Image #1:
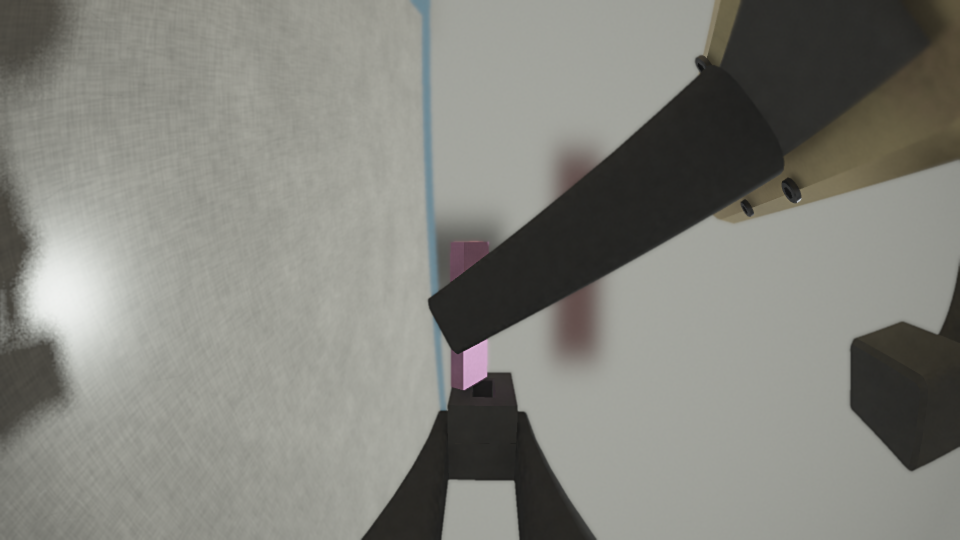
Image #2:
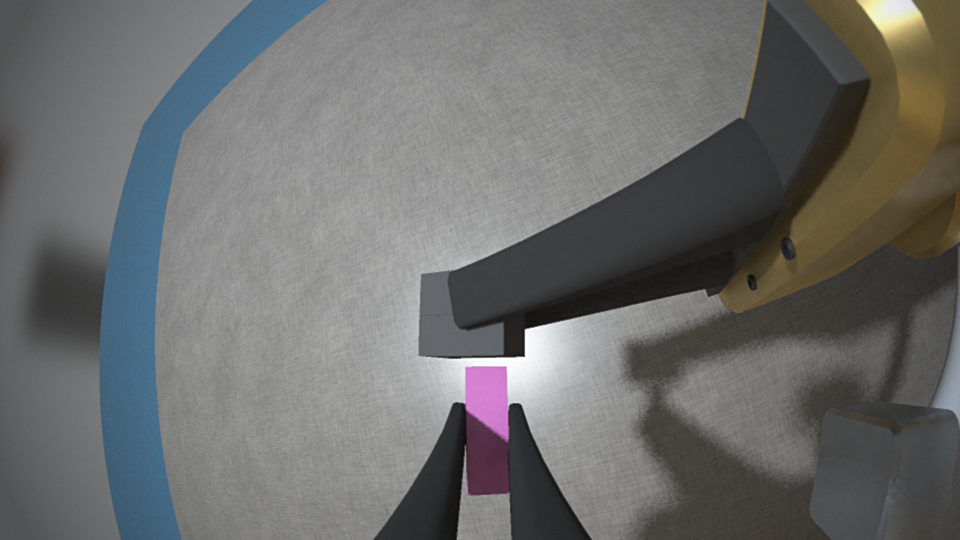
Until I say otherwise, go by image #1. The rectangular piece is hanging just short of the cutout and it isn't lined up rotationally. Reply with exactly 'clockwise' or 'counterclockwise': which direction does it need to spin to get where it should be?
counterclockwise

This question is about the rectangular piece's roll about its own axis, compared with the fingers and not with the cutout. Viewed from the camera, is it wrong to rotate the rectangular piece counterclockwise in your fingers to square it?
No

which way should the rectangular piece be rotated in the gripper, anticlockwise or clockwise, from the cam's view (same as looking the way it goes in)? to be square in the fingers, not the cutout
anticlockwise

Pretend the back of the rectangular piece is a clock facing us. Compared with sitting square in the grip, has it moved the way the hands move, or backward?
It has moved the way the hands move, 7.6°.

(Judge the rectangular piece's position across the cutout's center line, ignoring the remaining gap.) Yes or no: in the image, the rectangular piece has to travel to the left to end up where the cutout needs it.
No

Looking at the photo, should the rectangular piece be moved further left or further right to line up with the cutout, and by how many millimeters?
Further right, 3.8 mm

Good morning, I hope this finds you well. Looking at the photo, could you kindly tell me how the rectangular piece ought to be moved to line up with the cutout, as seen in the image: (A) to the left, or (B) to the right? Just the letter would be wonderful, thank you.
B

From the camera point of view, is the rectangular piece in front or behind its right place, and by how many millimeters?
In front, 2.2 mm
